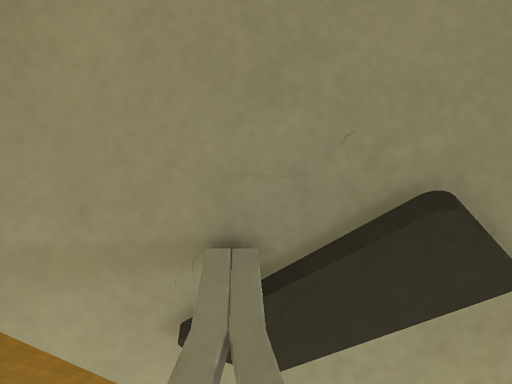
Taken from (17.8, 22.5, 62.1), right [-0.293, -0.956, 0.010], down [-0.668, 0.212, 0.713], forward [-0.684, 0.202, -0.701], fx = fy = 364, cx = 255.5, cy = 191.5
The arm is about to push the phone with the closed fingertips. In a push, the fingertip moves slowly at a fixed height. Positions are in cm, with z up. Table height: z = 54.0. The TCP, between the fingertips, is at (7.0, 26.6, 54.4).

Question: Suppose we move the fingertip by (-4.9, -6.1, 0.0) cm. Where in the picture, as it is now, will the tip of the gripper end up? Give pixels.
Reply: (404, 297)

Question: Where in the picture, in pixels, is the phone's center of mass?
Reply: (328, 309)

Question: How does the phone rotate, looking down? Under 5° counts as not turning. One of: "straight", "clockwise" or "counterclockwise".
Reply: clockwise
